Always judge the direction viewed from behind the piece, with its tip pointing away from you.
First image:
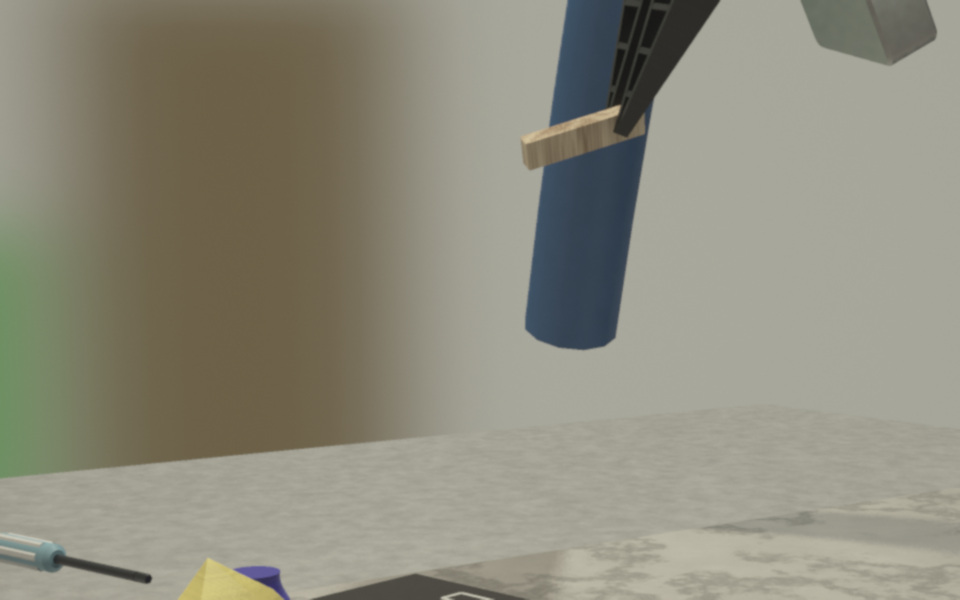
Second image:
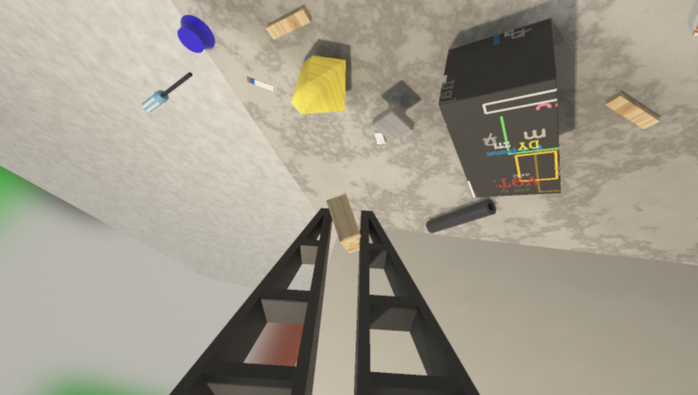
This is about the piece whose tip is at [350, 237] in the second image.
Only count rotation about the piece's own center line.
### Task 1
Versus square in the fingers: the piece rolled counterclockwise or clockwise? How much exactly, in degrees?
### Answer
Counterclockwise, 22°
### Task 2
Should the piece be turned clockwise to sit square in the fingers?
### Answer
Yes
